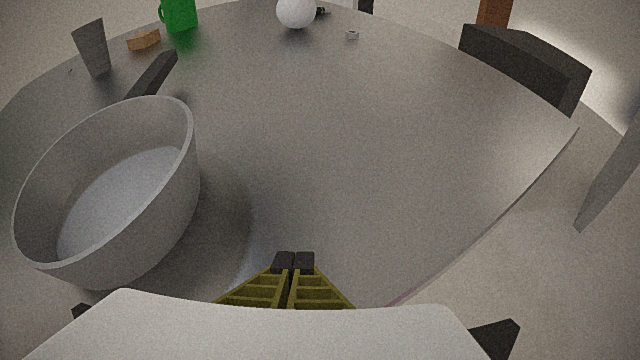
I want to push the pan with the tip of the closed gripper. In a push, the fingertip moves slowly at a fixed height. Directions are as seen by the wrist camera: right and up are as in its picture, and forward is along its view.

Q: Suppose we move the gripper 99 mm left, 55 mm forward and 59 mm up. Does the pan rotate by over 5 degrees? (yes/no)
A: yes
